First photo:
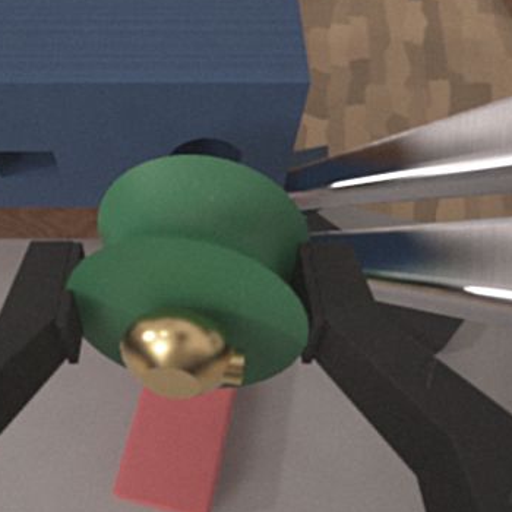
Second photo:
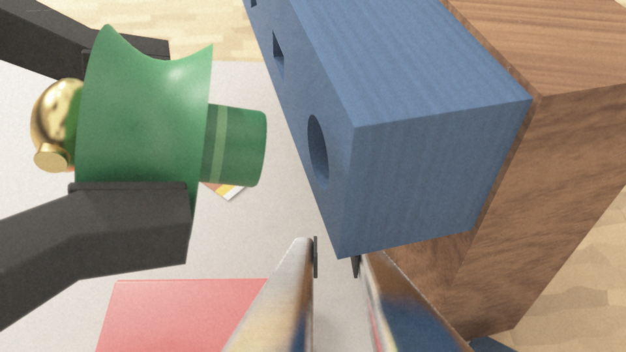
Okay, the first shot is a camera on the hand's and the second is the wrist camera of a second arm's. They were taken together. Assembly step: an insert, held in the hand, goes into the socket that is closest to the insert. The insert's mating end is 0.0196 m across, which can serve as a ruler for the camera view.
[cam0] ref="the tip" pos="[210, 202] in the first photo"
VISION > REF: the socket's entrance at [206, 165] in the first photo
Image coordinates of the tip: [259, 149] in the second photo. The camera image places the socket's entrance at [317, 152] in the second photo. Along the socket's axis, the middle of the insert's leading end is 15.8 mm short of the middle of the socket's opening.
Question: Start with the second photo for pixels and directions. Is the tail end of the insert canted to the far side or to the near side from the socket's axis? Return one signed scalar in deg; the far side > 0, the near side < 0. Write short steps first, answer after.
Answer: If it were straight, the insert would be seen about 84° from end-on
It's seen about 81° from end-on
Its tail end leans 84 - 81 = 3° to the near side, so its tip points to the far side
So: -3
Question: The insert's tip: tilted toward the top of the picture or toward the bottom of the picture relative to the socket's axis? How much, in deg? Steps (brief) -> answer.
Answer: Tip at [259, 149]
50 mm back along its center line: [41, 121]
If it were straight, that would be at [47, 184]
The difference has a component of 62.5 px toward the top of the picture
At about 4.39 px/mm, that's 62.5 / 4.39 = 14.2 mm
Its tail end leans asin(14.2 / 50) = 16° that way, so its tip points toward the bottom of the picture
So: 16 degrees down
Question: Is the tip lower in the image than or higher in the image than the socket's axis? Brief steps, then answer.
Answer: Tip at [259, 149], socket at [317, 152]
Gap along the axis ≈ 15.8 mm
Pushed straight in, it lands at [319, 139]
Its miss has a component of 12.1 px toward the top of the picture
Scale that way ≈ 3.76 px/mm
Offset = 12.1 / 3.76 = 3.2 mm
So: Higher
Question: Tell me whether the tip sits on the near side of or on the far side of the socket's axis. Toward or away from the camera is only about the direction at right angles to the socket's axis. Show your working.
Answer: The second photo: tip at [259, 149], socket at [317, 152]
The first photo: tip at [210, 202], socket at [206, 165]
Let g be the gap along the axis, d the offset away from the second photo's camera, and s the offset downward in the second photo
s ≈ -3.2 mm
In the second photo it looks 14.5 mm out along the axis: 0.97 g + 0.23 d = 14.5
In the first photo it looks 0.9 mm across the axis (right is positive): -0.74 d + 0.67 s = 0.9
Solving: g = 15.9 mm, d = -4.1 mm
So: Near side
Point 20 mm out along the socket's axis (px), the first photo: [207, 228]
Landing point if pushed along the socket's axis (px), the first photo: [209, 152]
